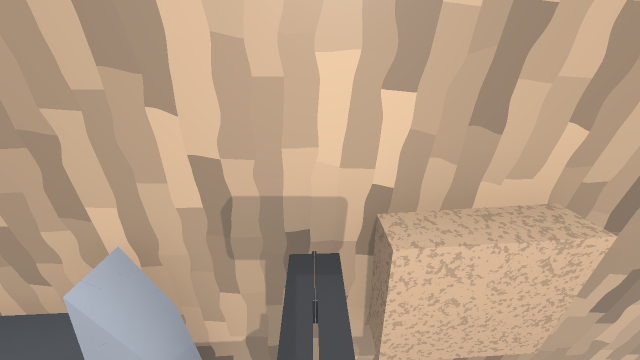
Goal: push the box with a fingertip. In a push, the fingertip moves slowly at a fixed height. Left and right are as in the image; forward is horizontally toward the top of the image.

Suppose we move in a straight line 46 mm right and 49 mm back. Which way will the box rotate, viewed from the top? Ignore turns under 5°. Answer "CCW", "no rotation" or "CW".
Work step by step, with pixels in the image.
The push goes from [314, 261] to [399, 325].
In the image, it goes mostly right.
The center of mass is at [462, 288]. Projected to the push's height, it's at [471, 302].
The push's line passes below the center of mass.
Pushing right, below the center of mass, turns it counterclockwise.
Answer: CCW

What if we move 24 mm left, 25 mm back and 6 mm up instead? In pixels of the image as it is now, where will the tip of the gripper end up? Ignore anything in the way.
[264, 311]
